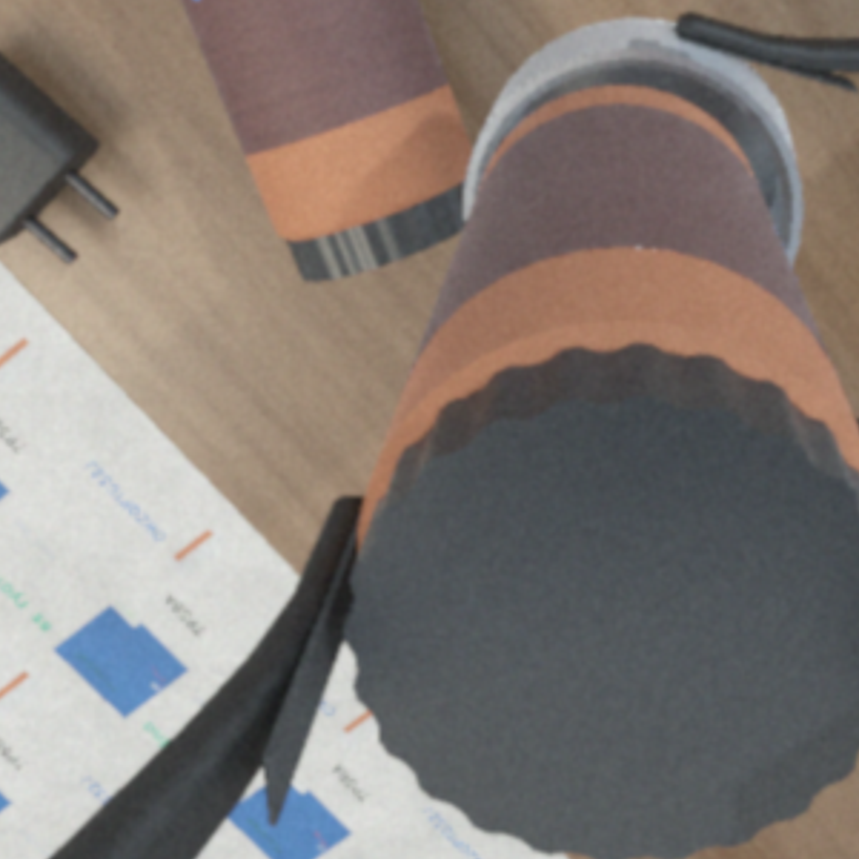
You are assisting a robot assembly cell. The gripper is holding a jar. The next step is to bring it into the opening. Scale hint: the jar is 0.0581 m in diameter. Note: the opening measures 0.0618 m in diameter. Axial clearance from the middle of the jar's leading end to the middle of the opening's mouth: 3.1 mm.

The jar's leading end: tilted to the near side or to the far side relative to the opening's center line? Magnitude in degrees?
6 deg to the far side
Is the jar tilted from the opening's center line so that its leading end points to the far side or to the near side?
far side
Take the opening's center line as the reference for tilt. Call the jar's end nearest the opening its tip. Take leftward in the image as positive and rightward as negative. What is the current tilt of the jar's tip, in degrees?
3°
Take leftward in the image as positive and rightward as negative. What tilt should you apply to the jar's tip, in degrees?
-3°
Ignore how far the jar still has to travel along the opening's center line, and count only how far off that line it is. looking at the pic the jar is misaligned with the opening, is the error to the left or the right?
to the left
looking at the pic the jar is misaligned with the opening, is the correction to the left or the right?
to the right
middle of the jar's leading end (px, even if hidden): [618, 225]
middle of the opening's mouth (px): [631, 216]
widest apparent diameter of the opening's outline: 300 px
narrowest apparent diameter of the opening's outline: 277 px
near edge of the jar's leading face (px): [633, 94]
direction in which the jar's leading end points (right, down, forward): [0.01, -0.36, 0.93]
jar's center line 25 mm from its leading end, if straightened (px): [611, 278]
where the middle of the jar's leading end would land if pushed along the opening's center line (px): [619, 219]
